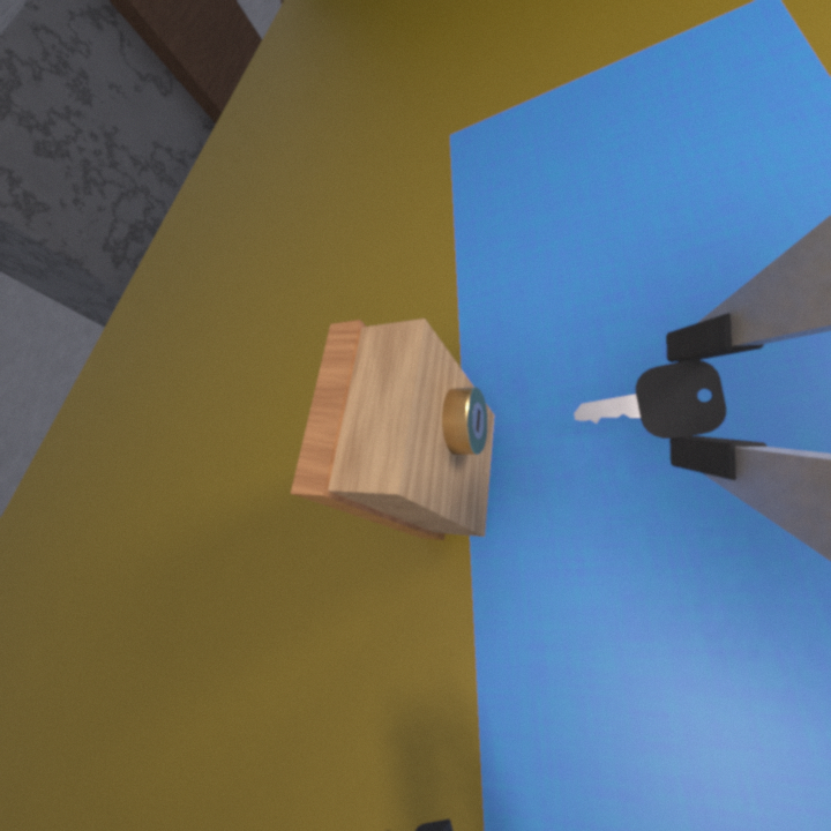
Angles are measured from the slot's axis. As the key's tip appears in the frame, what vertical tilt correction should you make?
Tip tilted up
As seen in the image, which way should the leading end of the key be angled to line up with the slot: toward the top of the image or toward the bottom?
top
